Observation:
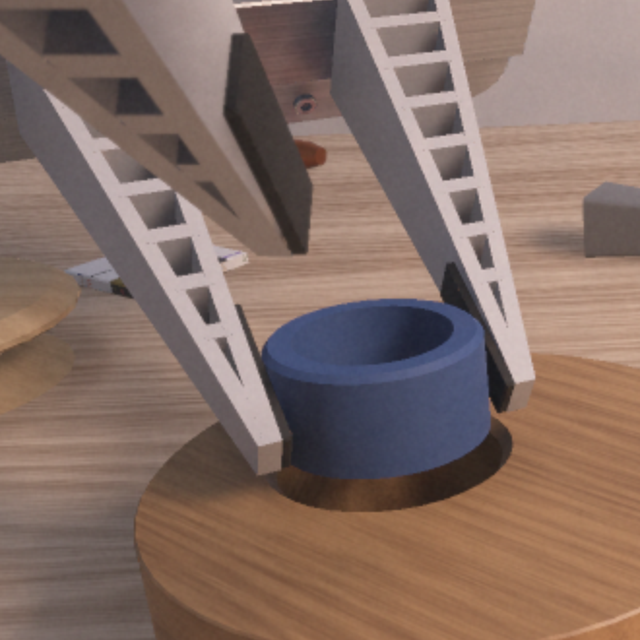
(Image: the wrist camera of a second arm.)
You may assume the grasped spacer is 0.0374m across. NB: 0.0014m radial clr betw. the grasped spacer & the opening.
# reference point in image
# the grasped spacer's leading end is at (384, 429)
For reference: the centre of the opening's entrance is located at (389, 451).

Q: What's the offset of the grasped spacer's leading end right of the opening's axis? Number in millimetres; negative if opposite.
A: -0.4

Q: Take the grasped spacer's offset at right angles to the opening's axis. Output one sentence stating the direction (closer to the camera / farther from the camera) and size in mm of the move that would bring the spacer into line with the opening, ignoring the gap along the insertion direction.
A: Move it 1.9 mm farther from the camera.
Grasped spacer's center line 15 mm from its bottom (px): (374, 349)
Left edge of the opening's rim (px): (275, 464)
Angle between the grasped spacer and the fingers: 56°
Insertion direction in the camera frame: [0.04, 0.90, 0.44]
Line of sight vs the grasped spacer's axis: 65°
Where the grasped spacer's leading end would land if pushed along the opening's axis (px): (387, 456)
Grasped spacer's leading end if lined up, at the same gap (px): (386, 424)
